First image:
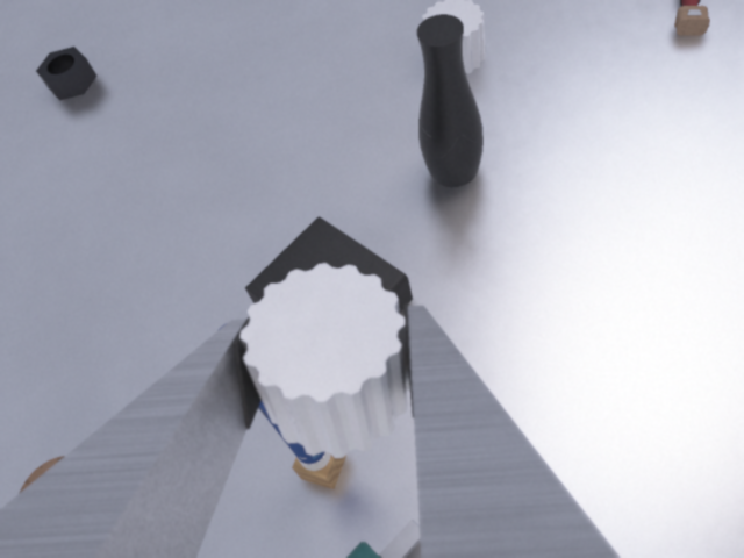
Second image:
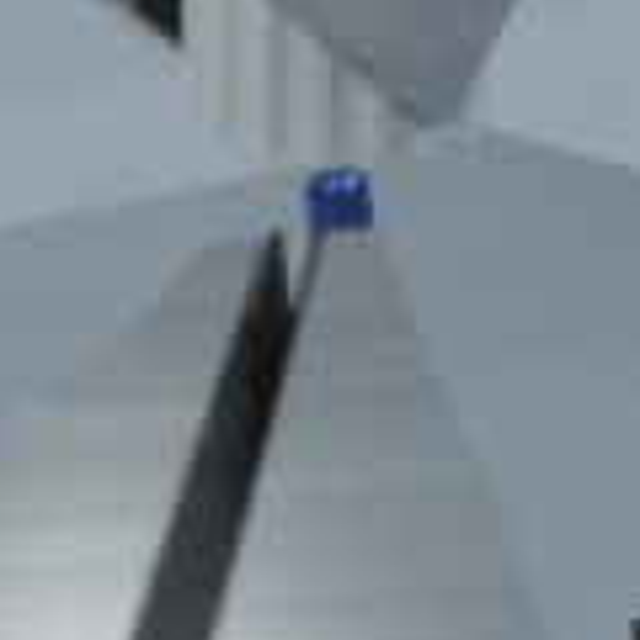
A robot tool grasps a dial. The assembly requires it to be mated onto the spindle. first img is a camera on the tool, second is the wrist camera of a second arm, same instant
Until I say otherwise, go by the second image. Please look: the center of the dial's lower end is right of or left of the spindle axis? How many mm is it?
0 mm

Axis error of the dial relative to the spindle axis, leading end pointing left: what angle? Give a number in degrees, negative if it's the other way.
7

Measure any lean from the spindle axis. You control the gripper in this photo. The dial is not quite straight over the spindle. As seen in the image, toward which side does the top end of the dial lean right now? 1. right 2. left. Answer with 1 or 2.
1

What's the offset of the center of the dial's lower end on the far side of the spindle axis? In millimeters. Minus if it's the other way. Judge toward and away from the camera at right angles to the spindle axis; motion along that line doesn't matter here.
-39

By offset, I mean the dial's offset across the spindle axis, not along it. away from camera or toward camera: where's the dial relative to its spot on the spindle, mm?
toward camera, 39 mm

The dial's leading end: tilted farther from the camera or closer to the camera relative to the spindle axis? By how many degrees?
0°
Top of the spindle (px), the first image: (228, 334)
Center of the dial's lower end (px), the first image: (338, 389)
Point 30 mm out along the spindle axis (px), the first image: (183, 270)
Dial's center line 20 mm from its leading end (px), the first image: (325, 338)
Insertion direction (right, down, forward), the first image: [0.16, 0.52, 0.84]
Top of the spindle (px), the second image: (335, 173)
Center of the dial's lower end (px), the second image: (333, 129)
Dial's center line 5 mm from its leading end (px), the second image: (334, 81)
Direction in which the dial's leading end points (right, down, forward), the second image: [-0.03, 0.98, 0.19]
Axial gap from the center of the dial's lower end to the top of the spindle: 13 mm
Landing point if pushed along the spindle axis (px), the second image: (345, 254)
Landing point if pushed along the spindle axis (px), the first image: (350, 412)

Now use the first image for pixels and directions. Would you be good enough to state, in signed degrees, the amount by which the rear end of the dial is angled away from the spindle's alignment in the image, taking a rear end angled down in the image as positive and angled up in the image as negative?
-6°

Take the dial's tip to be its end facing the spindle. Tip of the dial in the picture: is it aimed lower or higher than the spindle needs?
lower
